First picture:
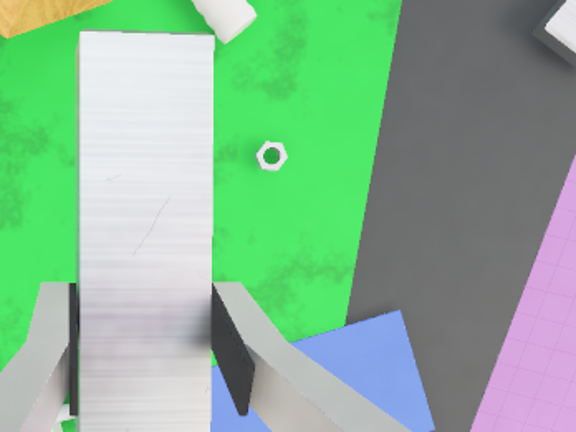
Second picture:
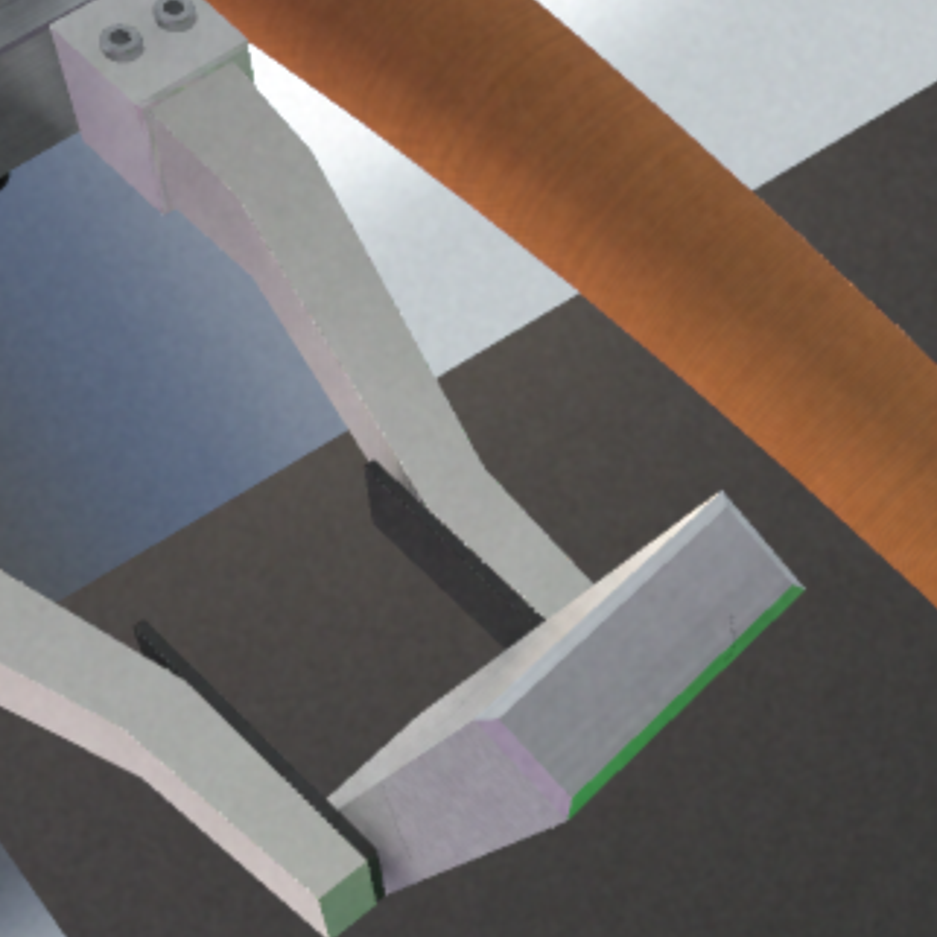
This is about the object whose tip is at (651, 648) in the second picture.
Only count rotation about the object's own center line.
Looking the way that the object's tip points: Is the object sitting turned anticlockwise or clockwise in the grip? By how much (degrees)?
clockwise, 5°
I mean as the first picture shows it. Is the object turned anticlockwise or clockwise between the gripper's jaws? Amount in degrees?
clockwise, 5°
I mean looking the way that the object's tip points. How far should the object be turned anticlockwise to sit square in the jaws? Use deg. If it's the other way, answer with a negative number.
5
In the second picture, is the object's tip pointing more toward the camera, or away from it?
toward
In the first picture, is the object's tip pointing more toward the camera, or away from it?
away
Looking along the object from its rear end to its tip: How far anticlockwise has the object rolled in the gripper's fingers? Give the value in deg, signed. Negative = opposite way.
-5
